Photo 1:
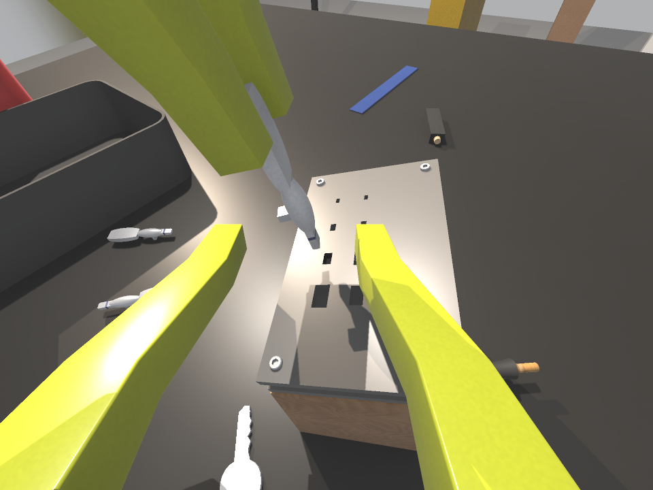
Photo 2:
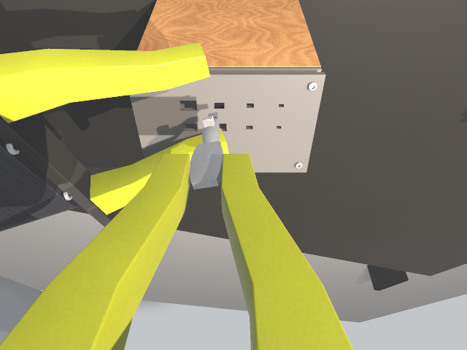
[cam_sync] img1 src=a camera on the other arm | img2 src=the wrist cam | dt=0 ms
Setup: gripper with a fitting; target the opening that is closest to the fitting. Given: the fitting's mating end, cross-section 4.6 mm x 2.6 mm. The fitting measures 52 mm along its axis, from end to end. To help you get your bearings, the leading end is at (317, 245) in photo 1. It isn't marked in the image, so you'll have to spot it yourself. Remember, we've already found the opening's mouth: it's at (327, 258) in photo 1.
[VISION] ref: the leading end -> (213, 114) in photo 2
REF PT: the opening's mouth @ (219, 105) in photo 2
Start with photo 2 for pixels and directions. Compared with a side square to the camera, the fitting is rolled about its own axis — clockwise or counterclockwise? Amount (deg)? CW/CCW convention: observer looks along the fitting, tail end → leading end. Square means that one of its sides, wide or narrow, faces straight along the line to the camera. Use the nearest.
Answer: Unclear from this view: somewhere between 4 deg clockwise and 25 deg counterclockwise. A closer look or another angle would help.

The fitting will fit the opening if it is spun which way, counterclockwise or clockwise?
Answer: clockwise

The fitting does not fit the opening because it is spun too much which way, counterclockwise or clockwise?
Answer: counterclockwise

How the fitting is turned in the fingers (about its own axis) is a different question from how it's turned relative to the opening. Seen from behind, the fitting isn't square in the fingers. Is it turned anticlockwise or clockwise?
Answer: anticlockwise

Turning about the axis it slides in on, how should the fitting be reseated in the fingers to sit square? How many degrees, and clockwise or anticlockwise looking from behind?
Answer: 11 degrees clockwise
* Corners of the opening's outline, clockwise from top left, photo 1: (324, 253), (332, 252), (330, 264), (322, 264)
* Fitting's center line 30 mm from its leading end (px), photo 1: (283, 174)
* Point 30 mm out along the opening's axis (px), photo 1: (299, 198)
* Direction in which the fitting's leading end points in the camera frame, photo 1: [0.28, 0.63, 0.73]
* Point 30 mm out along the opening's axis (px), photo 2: (216, 135)
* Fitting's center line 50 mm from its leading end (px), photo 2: (205, 180)
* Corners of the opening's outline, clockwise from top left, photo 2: (213, 102), (224, 102), (224, 108), (214, 108)
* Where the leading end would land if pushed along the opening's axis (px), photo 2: (214, 105)
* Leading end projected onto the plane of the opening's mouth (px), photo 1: (326, 263)

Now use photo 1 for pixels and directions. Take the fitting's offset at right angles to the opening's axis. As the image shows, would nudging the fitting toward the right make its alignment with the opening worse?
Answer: No

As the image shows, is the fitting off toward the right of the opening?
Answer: No
